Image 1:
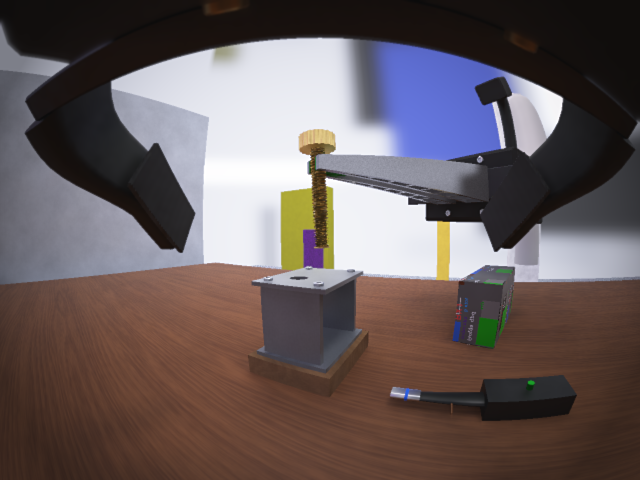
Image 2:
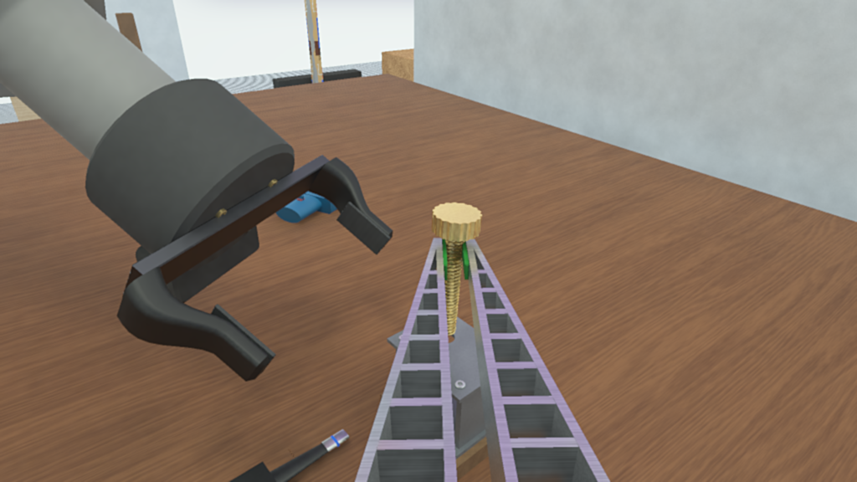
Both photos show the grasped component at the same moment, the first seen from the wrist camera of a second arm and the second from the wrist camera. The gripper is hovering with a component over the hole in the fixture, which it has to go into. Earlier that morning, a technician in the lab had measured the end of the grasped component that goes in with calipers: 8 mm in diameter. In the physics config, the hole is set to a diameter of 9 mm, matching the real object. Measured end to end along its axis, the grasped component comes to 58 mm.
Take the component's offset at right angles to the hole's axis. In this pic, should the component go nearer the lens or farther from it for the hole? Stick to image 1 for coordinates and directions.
Nearer
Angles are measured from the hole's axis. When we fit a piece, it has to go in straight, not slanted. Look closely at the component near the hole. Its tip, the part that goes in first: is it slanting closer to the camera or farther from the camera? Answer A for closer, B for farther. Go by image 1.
A
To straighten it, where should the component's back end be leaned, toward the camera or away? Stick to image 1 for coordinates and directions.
It should be leaned toward the camera.
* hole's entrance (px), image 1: [298, 278]
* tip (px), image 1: [321, 248]
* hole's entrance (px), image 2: [445, 337]
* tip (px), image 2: [446, 330]
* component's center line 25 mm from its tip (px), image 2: [450, 283]
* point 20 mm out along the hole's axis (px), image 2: [446, 303]
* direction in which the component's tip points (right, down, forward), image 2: [-0.05, 0.88, 0.47]
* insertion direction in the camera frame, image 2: [-0.01, 0.87, 0.49]
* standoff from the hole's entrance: 13.9 mm
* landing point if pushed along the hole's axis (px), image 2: [445, 354]
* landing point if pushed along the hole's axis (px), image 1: [322, 276]
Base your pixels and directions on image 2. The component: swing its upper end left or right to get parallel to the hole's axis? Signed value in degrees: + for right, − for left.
-2.2
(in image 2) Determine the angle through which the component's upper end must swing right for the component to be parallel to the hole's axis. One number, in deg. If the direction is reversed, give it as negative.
-2.2
